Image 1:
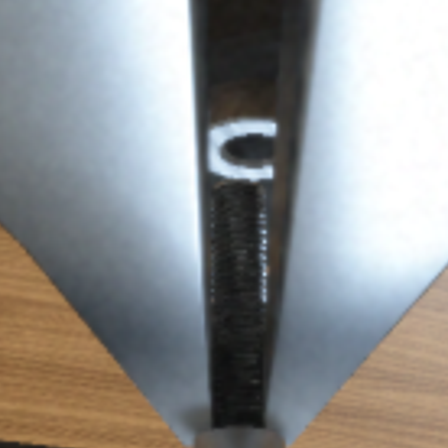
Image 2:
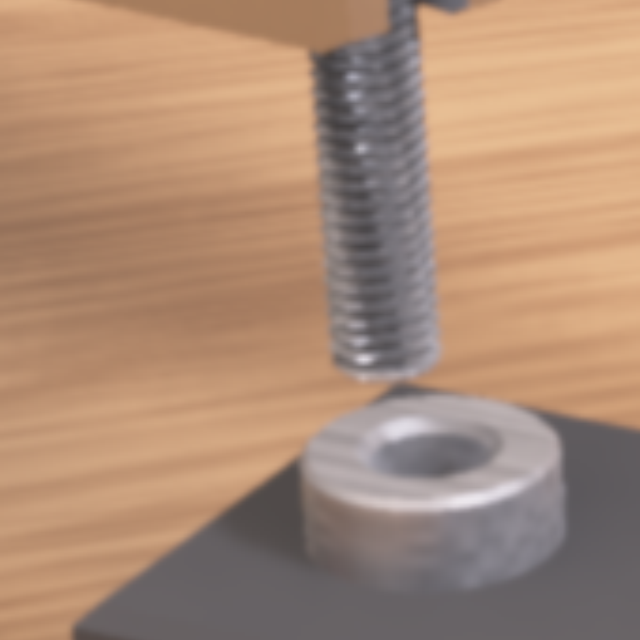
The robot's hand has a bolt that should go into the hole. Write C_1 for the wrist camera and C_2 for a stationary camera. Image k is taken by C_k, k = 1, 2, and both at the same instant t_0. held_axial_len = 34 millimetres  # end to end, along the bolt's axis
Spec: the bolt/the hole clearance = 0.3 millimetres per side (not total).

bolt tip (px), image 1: [238, 190]
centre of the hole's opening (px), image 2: [429, 446]
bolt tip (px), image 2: [386, 360]
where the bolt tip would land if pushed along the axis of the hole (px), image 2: [392, 451]
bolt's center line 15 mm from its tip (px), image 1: [238, 317]
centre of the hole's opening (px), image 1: [254, 151]
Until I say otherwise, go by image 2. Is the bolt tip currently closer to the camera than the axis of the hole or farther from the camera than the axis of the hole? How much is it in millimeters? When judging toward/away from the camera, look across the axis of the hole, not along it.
0.4 mm closer
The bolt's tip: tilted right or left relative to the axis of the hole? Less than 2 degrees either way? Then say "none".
none
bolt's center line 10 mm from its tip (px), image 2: [374, 186]
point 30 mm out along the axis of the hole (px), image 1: [256, 406]
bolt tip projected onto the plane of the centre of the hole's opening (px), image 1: [238, 147]
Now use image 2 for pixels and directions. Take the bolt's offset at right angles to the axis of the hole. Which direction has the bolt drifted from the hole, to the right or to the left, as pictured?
It has drifted to the left.
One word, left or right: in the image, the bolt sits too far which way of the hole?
left
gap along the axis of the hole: 5.4 mm
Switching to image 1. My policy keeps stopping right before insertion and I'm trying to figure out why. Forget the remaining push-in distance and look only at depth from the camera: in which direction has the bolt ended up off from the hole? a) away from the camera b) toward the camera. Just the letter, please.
b
